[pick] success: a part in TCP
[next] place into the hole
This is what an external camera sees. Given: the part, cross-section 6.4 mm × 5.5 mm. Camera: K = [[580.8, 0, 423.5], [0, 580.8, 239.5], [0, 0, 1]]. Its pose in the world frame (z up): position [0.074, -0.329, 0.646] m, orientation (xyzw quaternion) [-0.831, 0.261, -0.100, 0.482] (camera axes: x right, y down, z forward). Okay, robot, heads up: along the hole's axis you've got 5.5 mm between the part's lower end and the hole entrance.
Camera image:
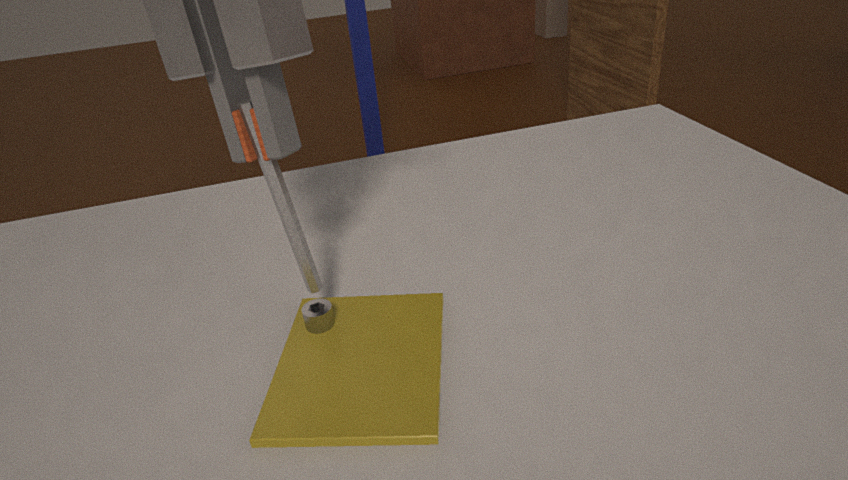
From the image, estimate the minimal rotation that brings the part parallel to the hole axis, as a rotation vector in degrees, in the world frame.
[7, 5, 0]
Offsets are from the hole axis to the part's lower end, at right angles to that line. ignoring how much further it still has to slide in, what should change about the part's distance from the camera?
make it closer
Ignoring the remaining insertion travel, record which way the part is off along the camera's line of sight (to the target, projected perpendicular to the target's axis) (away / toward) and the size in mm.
Away, 4.5 mm
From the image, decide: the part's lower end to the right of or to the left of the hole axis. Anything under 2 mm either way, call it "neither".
neither
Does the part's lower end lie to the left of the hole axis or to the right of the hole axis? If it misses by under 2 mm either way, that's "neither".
neither
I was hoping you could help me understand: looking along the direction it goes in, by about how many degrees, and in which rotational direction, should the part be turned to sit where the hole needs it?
17° counterclockwise
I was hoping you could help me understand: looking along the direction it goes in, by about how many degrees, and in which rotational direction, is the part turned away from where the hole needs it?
17° clockwise
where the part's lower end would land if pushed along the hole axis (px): (318, 300)
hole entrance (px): (316, 307)
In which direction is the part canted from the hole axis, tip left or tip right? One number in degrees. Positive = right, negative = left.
7
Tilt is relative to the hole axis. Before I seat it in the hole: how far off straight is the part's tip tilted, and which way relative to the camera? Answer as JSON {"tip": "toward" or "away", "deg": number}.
{"tip": "toward", "deg": 5}
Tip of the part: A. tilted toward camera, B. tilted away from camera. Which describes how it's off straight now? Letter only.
A
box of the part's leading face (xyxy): [308, 285, 322, 293]
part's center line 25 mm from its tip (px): (296, 236)
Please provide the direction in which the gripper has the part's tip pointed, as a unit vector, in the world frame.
[0.09, -0.11, -0.99]
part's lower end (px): (315, 289)
